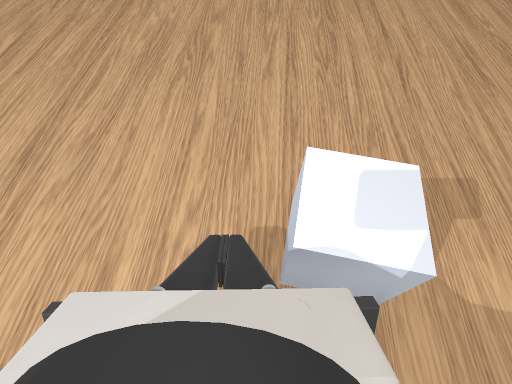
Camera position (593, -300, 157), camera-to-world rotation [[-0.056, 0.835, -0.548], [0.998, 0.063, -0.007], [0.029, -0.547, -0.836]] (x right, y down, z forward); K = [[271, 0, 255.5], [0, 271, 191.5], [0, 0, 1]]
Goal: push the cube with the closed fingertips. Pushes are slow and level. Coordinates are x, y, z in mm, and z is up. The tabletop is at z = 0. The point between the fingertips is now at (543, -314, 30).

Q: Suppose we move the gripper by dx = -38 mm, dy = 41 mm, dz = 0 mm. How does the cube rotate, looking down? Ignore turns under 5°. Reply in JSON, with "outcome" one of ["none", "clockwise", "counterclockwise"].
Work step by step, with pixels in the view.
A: The push goes from (225, 245) to (306, 187).
In the view, it goes mostly right.
The center of mass is at (343, 228).
The push's line passes above the center of mass.
Pushing right, above the center of mass, turns it clockwise.
Answer: {"outcome": "clockwise"}
